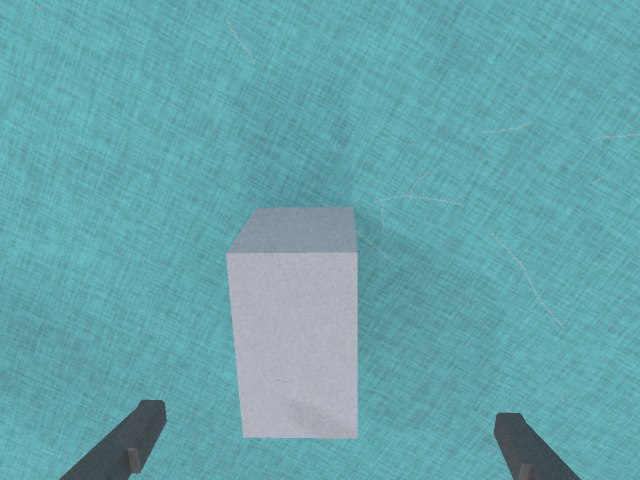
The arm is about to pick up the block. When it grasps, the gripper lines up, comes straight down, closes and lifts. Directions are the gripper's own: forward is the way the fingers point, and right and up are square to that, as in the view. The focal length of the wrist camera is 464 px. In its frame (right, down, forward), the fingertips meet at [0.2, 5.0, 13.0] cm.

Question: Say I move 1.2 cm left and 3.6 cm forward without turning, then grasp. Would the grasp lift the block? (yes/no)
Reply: yes

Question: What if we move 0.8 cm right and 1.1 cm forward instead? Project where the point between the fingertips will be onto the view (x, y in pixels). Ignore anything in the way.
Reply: [356, 392]

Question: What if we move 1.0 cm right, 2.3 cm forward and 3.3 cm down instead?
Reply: [357, 450]

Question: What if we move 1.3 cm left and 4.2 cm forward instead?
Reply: [295, 337]

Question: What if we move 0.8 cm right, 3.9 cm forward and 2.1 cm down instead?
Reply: [352, 392]
